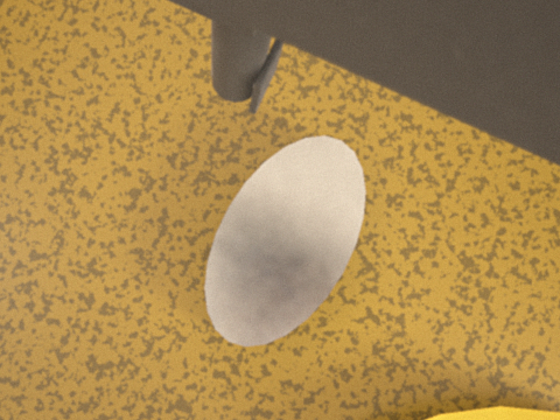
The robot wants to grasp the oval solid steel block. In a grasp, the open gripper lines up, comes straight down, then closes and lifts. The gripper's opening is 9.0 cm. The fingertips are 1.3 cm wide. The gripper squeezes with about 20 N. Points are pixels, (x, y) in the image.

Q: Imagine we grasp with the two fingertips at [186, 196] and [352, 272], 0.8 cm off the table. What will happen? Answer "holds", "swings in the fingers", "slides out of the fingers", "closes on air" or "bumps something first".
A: holds
